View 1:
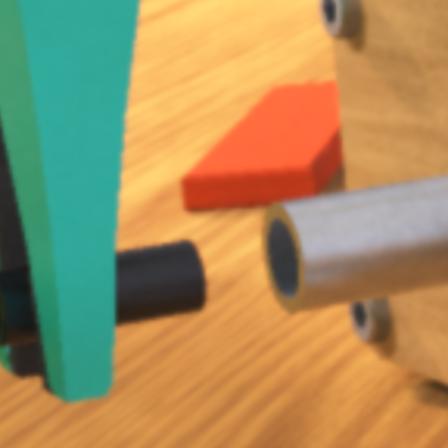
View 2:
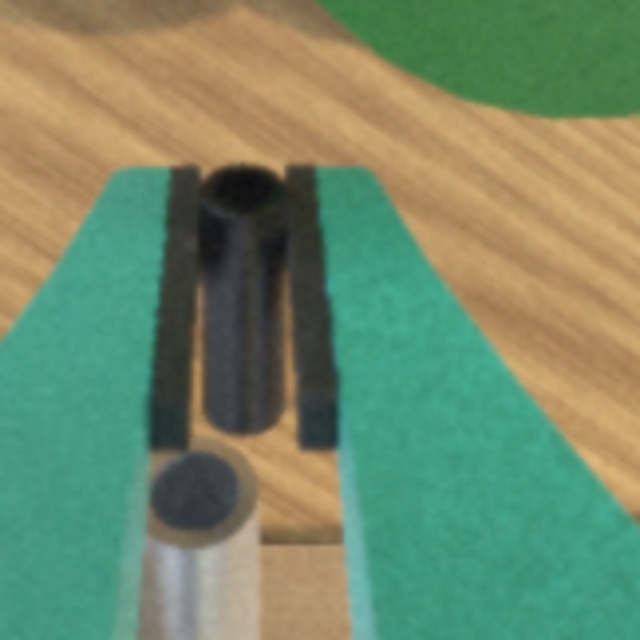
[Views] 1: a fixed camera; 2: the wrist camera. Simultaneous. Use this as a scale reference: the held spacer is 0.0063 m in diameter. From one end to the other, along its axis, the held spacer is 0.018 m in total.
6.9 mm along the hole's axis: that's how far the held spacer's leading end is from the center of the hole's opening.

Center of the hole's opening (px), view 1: [283, 258]
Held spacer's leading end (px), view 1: [193, 275]
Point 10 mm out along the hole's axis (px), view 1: [172, 277]
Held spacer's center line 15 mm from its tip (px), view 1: [24, 305]
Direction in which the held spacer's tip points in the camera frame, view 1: [0.89, -0.14, 0.43]
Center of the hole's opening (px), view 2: [194, 489]
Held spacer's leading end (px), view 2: [243, 402]
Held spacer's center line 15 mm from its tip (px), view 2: [243, 222]
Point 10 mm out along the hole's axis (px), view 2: [192, 375]
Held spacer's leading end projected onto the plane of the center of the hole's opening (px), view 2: [243, 479]
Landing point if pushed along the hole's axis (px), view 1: [268, 262]

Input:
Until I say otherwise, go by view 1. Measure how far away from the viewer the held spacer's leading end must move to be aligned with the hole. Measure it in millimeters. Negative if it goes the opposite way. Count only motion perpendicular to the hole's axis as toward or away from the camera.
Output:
-3.8

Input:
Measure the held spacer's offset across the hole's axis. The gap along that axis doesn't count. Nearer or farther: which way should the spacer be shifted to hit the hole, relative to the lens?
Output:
Nearer
